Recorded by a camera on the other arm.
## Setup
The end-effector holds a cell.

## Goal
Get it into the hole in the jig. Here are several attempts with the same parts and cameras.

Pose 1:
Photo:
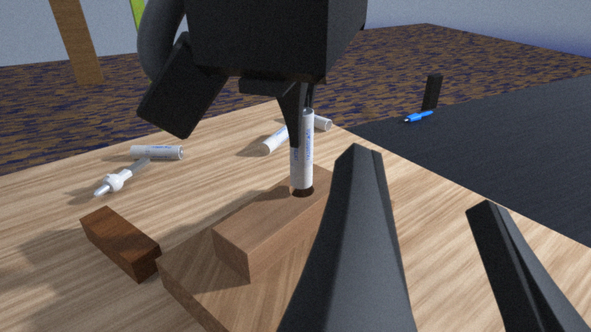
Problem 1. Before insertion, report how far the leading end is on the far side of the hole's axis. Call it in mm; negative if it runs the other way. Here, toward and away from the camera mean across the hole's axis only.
0.0

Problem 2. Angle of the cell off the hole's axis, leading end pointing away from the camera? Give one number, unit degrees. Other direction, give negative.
0
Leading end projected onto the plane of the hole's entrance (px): x=301, y=189

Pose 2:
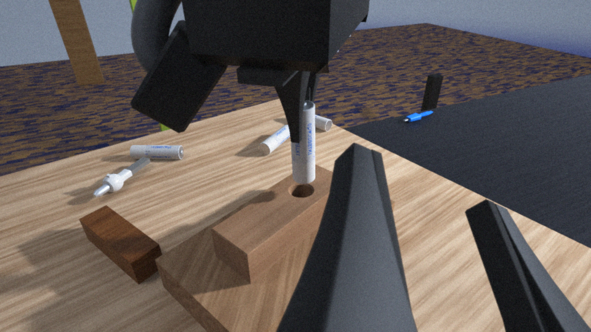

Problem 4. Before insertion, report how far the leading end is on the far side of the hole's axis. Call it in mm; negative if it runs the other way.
-1.0

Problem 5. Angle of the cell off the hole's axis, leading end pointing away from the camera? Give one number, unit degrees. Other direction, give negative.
3
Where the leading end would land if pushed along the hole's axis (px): x=303, y=190

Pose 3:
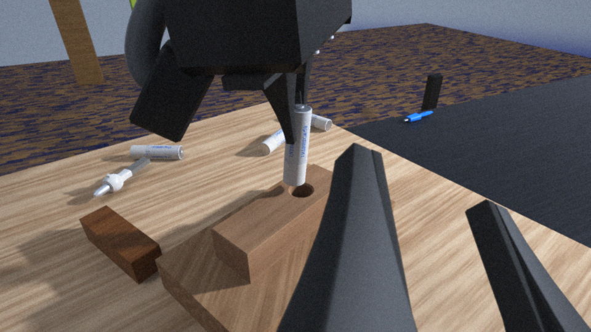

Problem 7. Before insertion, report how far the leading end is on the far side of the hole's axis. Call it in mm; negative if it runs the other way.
1.9

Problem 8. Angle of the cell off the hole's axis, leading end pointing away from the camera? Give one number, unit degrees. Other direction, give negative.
-1
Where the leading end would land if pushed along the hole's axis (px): x=293, y=188

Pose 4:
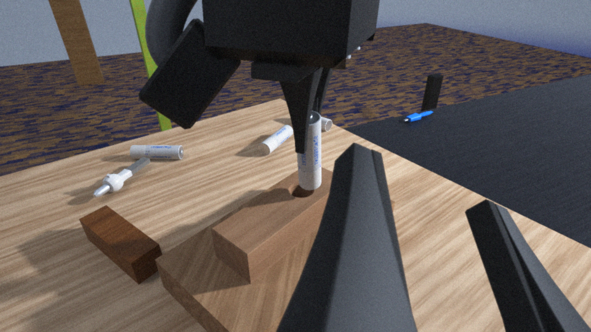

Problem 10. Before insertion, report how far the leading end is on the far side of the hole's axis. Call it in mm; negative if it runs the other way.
-1.3

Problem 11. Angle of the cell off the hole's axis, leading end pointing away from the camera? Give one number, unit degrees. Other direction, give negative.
11
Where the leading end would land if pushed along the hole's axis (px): x=309, y=191

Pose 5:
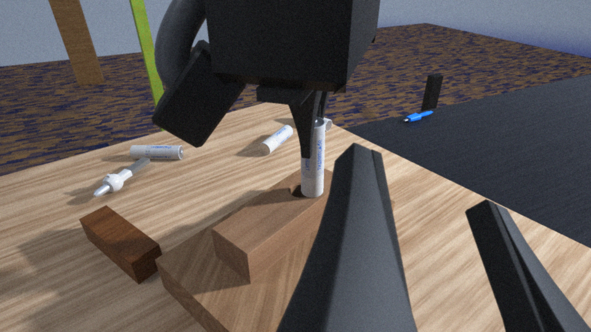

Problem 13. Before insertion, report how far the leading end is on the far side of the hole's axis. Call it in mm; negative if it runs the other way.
-1.6

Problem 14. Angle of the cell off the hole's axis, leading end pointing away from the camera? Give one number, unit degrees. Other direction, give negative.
3
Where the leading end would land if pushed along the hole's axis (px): x=312, y=191

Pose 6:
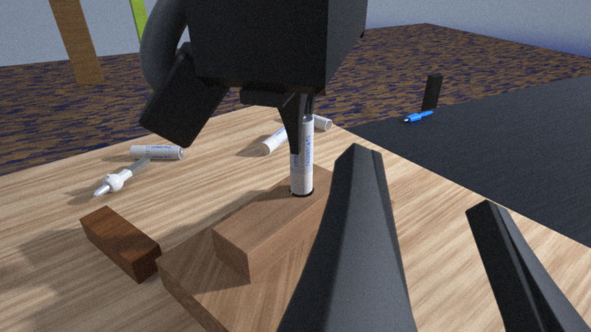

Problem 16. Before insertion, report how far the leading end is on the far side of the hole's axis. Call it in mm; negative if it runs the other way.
0.0

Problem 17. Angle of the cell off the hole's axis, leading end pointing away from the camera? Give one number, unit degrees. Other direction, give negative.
0
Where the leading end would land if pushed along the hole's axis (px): x=301, y=189

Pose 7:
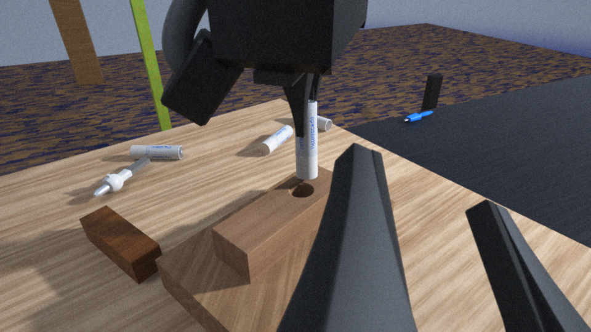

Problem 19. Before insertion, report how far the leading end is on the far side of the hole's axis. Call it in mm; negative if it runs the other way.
10.3

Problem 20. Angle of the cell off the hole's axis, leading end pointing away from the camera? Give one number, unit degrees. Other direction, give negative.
-11
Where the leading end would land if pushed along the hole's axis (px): x=306, y=180

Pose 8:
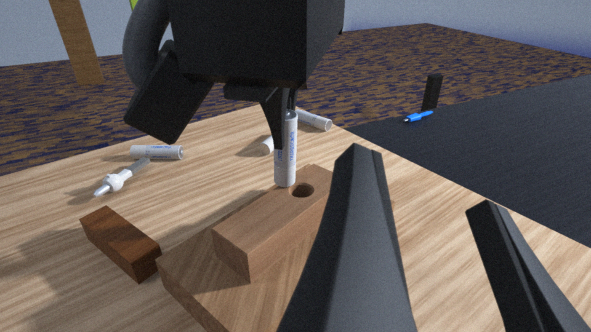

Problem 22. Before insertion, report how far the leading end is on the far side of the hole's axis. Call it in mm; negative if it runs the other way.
8.9

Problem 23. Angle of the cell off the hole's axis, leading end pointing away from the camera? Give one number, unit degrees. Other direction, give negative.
4
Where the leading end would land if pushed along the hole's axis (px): x=284, y=182
